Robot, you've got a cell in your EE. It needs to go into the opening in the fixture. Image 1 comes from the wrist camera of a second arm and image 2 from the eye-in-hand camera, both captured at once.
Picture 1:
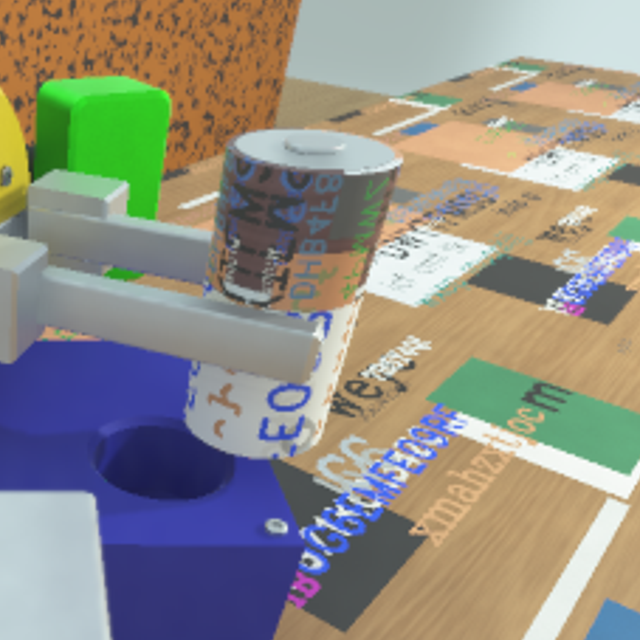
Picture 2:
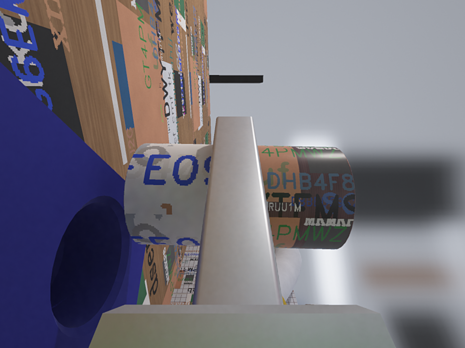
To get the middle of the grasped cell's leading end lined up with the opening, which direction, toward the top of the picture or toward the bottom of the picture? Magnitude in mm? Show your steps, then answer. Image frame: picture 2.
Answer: Tip at x=146, y=192, opening at x=100, y=259
Gap along the axis ≈ 10.2 mm
Pushed straight in, it lands at x=116, y=192
Its miss has a component of 67.0 px toward the top of the picture
Scale that way ≈ 3.27 px/mm
Offset = 67.0 / 3.27 = 20.5 mm
=> 20.5 mm down
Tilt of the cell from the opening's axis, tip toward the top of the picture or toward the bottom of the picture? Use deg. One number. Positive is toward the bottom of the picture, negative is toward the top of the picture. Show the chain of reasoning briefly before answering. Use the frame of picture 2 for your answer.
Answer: Tip at x=146, y=192
50 mm back along its center line: x=297, y=196
If it were straight, that would be at x=296, y=192
The difference has a component of 3.6 px toward the bottom of the picture
At about 2.99 px/mm, that's 3.6 / 2.99 = 1.2 mm
Its back end leans asin(1.2 / 50) = 1° that way, so its tip points toward the top of the picture
=> -1
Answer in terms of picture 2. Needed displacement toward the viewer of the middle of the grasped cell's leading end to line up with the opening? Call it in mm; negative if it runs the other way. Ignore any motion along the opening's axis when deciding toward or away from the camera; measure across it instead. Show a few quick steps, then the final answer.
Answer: Picture 2: tip at x=146, y=192, opening at x=100, y=259
Picture 1: tip at x=251, y=421, opening at x=160, y=455
Let g be the gap along the axis, d the offset away from picture 2's camera, and s the offset downward in picture 2
s ≈ -20.5 mm
In picture 2 it looks 9.8 mm out along the axis: 0.88 g + 0.47 d + 0.07 s = 9.8
In picture 1 it looks 11.2 mm out along the axis: 0.83 g - 0.49 d - 0.25 s = 11.2
Solving: g = 10.2 mm, d = 4.8 mm
=> 4.8
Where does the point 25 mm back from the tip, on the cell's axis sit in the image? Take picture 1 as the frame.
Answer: x=273, y=325
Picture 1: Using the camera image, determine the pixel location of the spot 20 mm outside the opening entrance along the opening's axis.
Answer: x=172, y=384
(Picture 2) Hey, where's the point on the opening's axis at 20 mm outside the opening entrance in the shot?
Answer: x=168, y=259
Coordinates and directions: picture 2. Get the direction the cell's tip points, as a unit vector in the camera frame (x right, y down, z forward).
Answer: [-1.00, -0.02, 0.02]
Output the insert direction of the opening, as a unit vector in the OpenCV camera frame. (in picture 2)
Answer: [-1.00, 0.00, 0.00]
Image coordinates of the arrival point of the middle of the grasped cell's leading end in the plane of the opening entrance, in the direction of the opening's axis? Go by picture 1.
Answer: x=243, y=456
